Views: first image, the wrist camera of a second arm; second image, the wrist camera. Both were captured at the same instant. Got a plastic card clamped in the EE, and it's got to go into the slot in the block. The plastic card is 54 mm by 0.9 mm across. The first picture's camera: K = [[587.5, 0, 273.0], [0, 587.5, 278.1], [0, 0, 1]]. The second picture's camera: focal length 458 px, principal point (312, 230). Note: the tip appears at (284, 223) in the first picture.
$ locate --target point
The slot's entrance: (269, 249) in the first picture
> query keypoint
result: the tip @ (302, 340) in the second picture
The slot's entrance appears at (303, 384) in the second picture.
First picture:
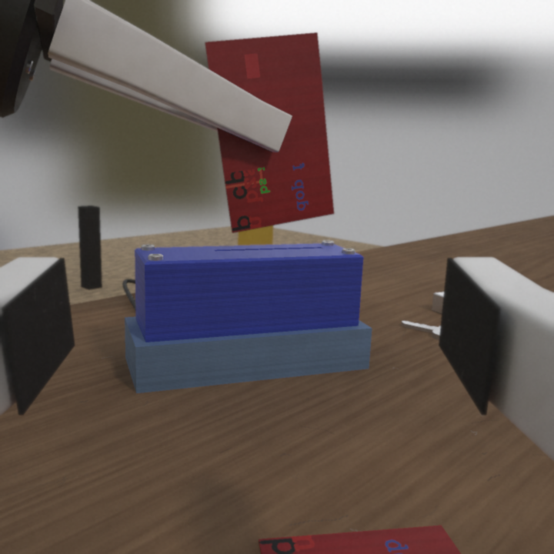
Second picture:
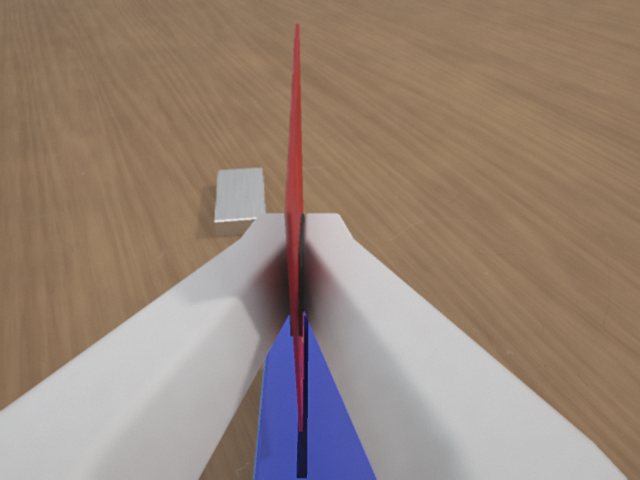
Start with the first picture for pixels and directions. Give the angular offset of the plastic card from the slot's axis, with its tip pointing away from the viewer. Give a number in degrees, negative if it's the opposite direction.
3
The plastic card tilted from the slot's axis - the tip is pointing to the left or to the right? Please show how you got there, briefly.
Tip at (284, 223)
50 mm back along its center line: (272, 118)
If it were straight, that would be at (288, 118)
The difference has a component of 16.4 px to the left
At about 2.12 px/mm, that's 16.4 / 2.12 = 7.7 mm
Its upper end leans asin(7.7 / 50) = 9° that way, so its tip points to the right
Answer: Right
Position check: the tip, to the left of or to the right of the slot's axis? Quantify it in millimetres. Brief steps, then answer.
Tip at (284, 223), slot at (269, 249)
Gap along the axis ≈ 12.6 mm
Pushed straight in, it lands at (283, 248)
Its miss has a component of 13.5 px to the right
Scale that way ≈ 2.02 px/mm
Offset = 13.5 / 2.02 = 6.7 mm
Answer: 6.7 mm right
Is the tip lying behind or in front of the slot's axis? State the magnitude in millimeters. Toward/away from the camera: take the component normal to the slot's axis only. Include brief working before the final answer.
The first picture: tip at (284, 223), slot at (269, 249)
The second picture: tip at (302, 340), slot at (303, 384)
Let g be the gap along the axis, d the offset away from the first picture's camera, and s the offset to the right in the first picture
s ≈ 6.7 mm
In the first picture it looks 12.9 mm out along the axis: 0.98 g + 0.18 d = 12.9
In the second picture it looks 0.0 mm across the axis (right is positive): -0.92 d + 0.38 s = 0.0
Solving: g = 12.7 mm, d = 2.8 mm
Answer: 2.8 mm behind
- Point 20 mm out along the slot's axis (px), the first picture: (271, 208)
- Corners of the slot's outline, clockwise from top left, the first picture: (213, 249), (320, 247), (323, 248), (215, 251)
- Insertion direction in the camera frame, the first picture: [-0.04, 0.97, 0.23]
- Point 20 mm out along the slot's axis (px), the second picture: (302, 345)
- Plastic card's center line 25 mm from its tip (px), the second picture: (300, 296)
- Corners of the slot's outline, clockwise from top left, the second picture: (300, 315), (308, 315), (307, 478), (296, 478)
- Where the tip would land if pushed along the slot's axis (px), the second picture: (302, 364)
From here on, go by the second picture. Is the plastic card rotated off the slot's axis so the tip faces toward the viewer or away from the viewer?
Away
